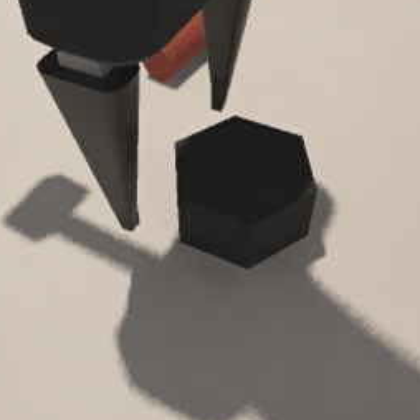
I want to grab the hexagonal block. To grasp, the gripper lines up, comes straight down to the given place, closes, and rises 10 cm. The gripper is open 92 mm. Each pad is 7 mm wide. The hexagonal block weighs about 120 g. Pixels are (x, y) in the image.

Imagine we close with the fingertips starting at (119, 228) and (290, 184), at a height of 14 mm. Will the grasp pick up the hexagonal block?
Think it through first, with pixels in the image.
Way in: a finger hits the hexagonal block at (292, 152).
Answer: No.
